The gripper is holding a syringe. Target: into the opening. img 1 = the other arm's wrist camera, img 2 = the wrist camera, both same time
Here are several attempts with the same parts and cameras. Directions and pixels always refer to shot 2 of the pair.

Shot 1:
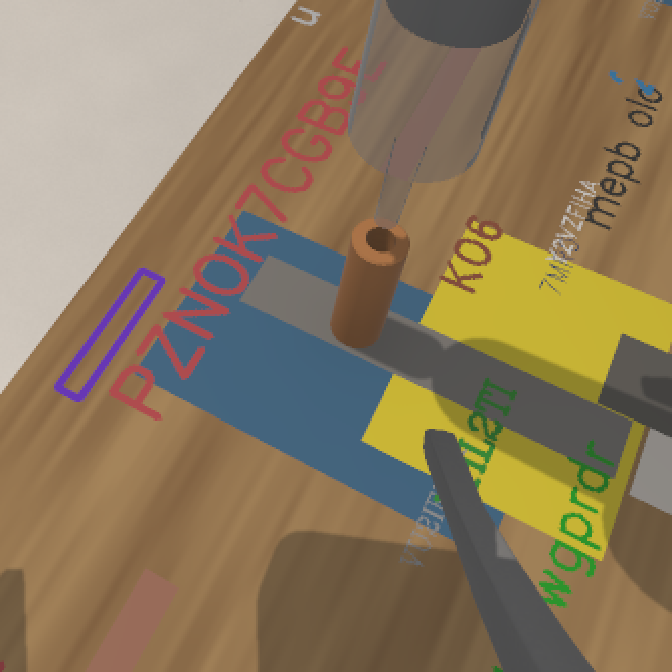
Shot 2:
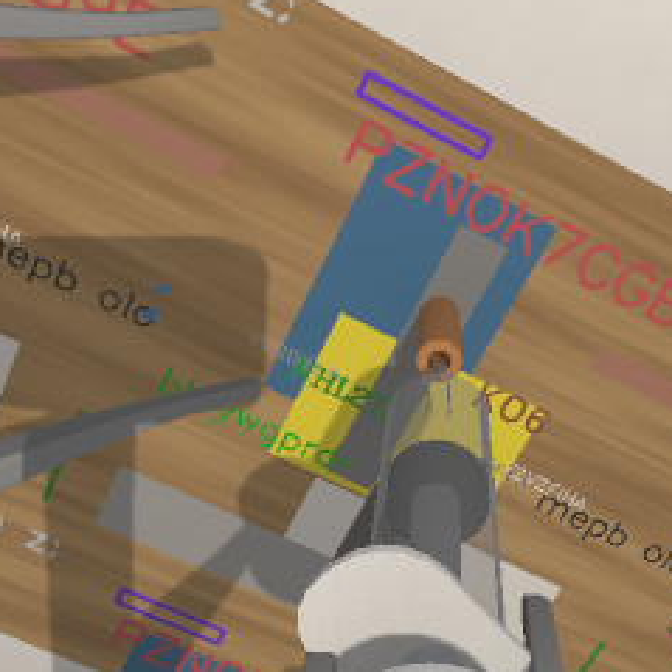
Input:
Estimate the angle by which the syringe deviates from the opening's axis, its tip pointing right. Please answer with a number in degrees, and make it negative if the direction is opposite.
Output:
0.4
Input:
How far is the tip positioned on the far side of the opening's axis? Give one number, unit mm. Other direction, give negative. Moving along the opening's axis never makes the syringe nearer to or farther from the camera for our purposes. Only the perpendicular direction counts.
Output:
-0.1
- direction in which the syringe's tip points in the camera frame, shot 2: [0.03, -0.43, 0.90]

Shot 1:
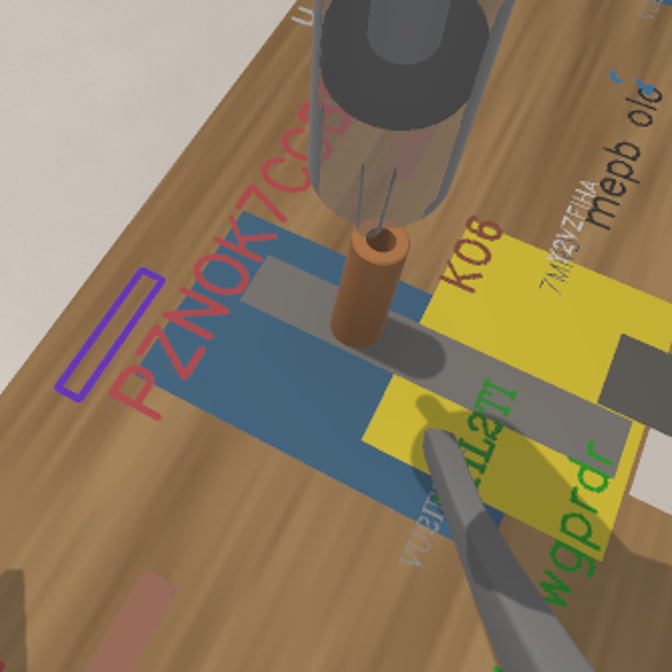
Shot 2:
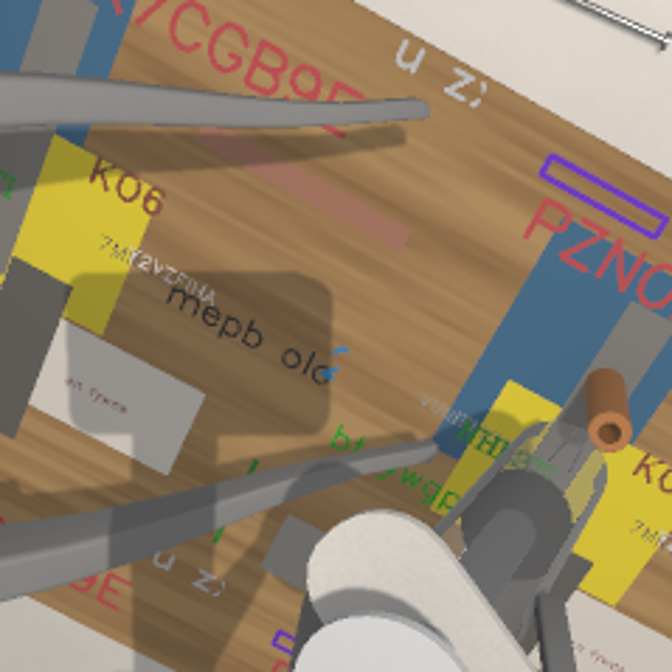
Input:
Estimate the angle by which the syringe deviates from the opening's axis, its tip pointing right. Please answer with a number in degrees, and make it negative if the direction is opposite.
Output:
12.6
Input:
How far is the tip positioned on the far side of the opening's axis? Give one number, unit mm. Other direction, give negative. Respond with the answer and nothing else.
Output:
-5.9
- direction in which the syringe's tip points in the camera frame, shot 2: [0.36, -0.26, 0.90]

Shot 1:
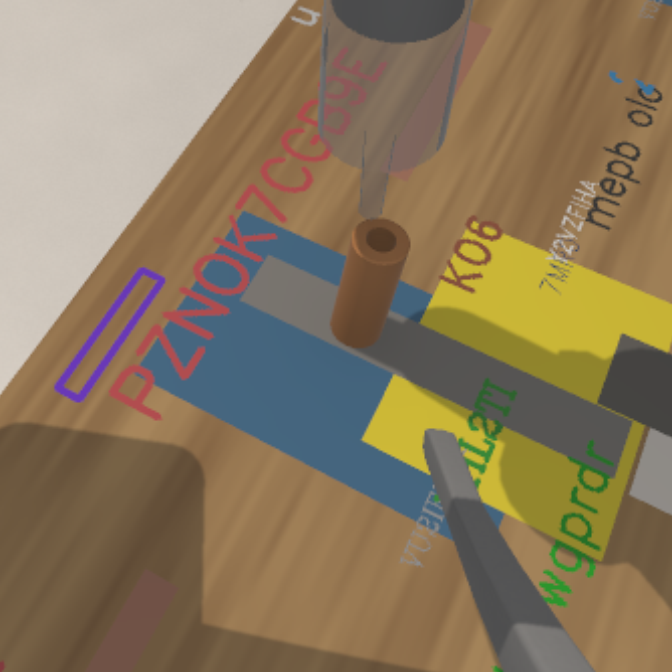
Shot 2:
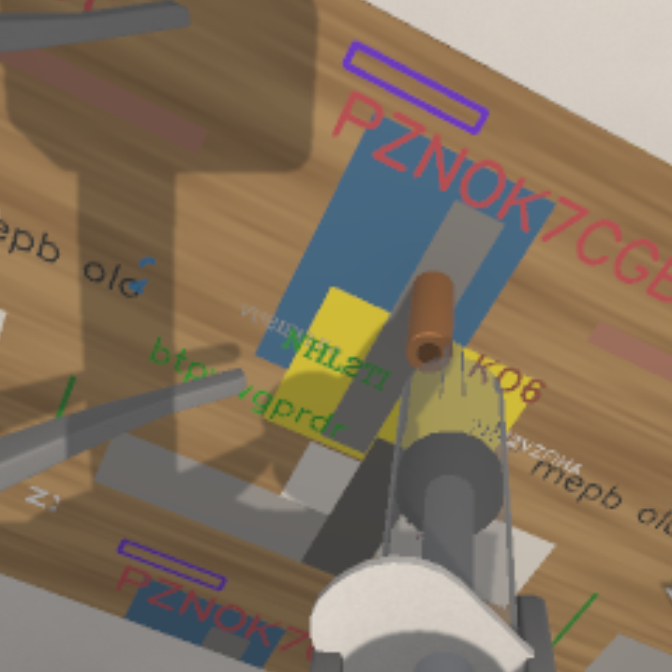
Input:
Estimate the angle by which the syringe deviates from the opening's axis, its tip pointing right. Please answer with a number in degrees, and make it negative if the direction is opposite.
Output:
0.2
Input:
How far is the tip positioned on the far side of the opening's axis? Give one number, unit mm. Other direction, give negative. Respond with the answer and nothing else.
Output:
-1.9
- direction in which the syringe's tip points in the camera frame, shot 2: [0.04, -0.48, 0.87]

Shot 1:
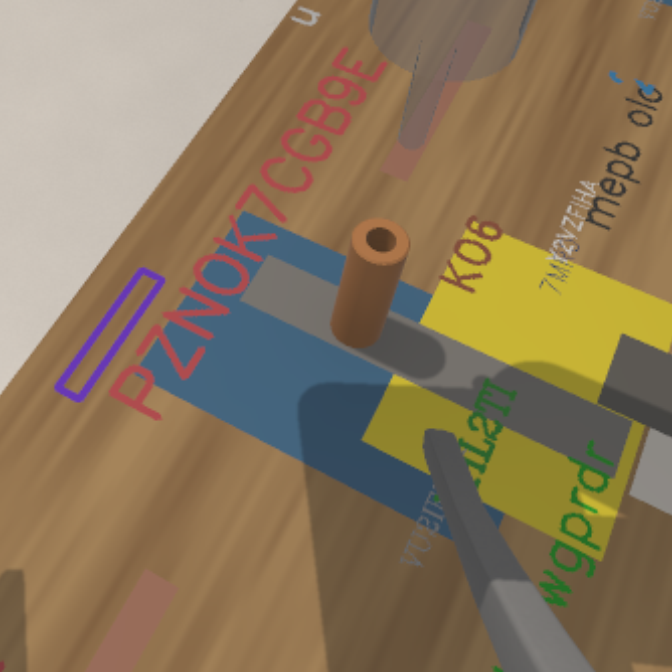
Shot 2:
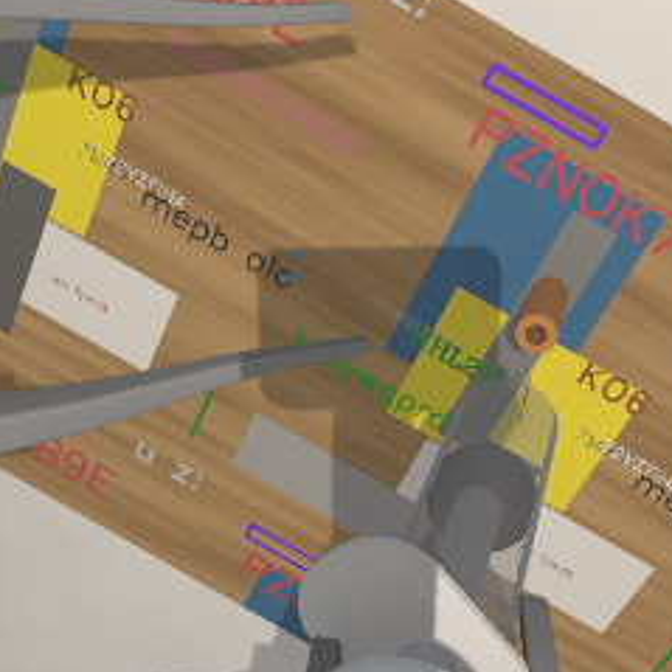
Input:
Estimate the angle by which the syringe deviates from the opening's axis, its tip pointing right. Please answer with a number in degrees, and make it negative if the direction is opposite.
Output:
0.1
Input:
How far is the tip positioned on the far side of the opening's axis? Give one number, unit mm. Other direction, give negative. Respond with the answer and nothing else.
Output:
0.0
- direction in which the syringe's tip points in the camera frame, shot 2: [0.22, -0.41, 0.89]

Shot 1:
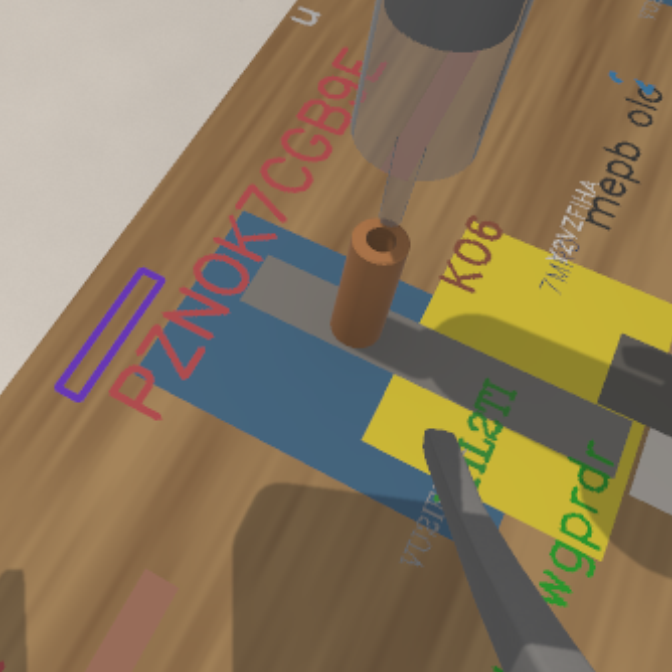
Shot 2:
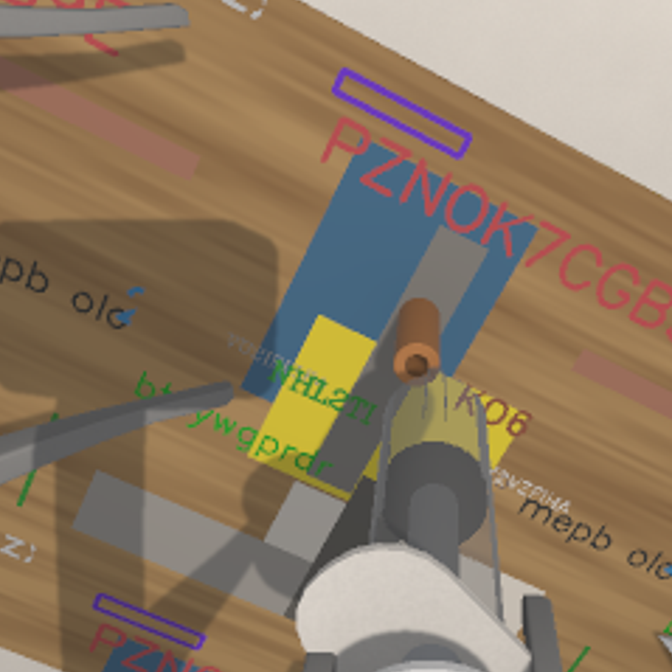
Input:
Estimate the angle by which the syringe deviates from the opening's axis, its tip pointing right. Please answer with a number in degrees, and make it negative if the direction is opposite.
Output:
0.2
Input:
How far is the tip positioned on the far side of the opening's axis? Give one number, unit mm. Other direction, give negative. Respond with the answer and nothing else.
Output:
1.7
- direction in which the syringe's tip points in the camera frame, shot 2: [0.02, -0.42, 0.91]
